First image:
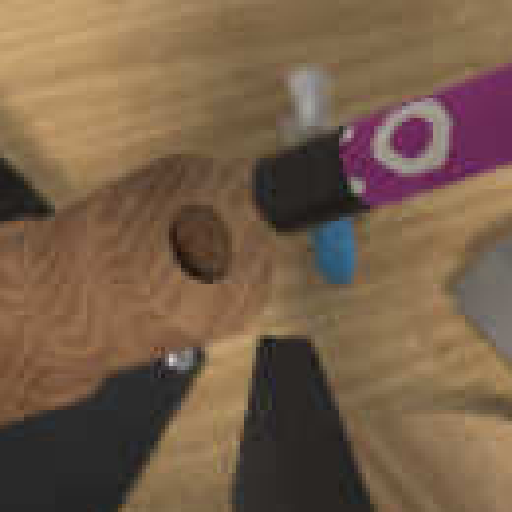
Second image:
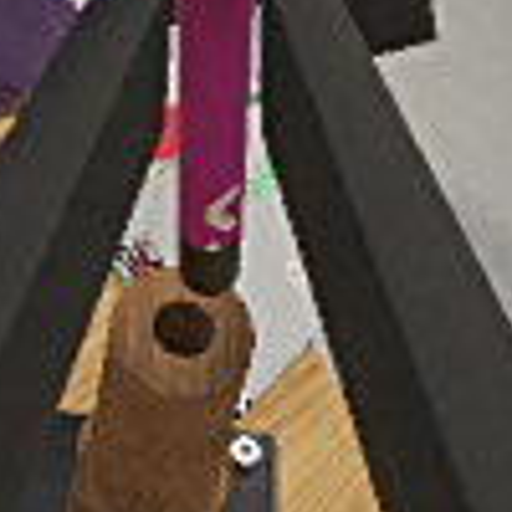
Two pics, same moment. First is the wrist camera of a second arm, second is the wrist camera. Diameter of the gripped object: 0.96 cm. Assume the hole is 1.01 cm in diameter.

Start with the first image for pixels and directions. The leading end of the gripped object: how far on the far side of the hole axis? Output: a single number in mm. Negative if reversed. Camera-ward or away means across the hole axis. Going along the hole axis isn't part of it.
-1
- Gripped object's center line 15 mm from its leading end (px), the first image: [383, 158]
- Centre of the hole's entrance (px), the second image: [183, 328]
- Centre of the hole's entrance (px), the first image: [202, 243]
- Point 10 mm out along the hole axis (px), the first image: [255, 220]
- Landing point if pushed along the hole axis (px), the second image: [194, 330]
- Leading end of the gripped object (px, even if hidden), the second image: [208, 270]

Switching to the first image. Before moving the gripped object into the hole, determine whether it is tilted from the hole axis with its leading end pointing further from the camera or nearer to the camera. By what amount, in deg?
8° nearer

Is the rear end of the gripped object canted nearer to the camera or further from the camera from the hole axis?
Further
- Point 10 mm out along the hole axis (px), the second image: [191, 288]

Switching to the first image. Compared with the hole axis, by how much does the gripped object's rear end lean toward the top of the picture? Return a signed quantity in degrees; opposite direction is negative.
-4

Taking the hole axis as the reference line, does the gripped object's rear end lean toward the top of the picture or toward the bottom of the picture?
Down
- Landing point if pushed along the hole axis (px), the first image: [192, 231]
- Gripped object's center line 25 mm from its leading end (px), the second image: [211, 171]
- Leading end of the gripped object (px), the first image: [273, 196]
